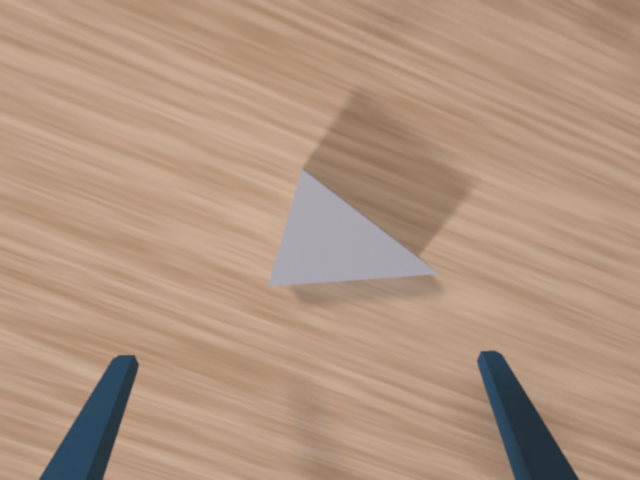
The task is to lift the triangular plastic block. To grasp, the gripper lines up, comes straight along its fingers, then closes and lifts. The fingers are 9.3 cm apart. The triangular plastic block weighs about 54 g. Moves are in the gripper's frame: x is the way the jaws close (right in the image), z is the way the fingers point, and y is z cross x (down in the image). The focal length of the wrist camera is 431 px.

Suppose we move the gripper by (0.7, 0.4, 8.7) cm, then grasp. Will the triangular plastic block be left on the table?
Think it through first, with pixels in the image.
Open fingertips: (216, 189) and (432, 189)
Their height above the table: 2.3 cm
Way in: clear.
The fingers overlap it by 1.4 cm from their tips.
They meet a corner or a slope.
That's too steep for friction to hold.
Answer: Yes

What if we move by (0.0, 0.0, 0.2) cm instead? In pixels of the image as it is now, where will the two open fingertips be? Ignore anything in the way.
(139, 354) and (476, 350)

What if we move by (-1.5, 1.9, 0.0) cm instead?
(102, 396) and (414, 392)

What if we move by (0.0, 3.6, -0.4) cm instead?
(163, 434) and (454, 430)

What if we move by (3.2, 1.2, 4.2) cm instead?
(269, 276) and (522, 275)

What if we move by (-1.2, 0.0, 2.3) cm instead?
(120, 296) and (419, 293)

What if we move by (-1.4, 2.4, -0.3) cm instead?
(107, 417) and (416, 412)
